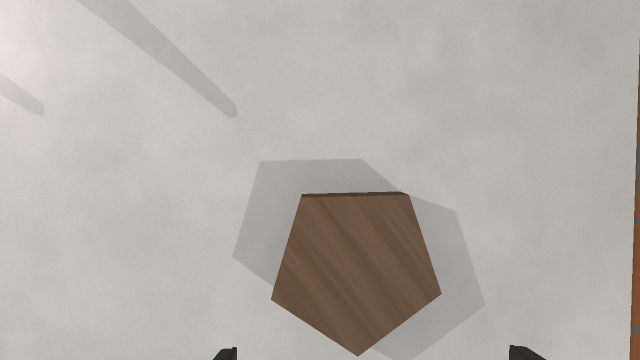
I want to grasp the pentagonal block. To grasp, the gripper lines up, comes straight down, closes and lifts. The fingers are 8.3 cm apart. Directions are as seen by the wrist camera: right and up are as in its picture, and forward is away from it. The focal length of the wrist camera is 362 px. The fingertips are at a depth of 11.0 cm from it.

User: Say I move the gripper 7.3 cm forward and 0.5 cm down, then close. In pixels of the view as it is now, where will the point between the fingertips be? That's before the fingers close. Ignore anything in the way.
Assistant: (353, 295)

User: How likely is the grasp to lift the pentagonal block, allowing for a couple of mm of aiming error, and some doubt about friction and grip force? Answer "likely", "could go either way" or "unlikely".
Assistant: unlikely

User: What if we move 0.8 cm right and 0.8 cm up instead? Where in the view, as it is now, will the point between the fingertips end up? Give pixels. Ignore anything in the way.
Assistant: (401, 326)

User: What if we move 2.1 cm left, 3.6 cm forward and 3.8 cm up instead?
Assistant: (307, 217)

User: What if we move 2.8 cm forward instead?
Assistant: (363, 318)
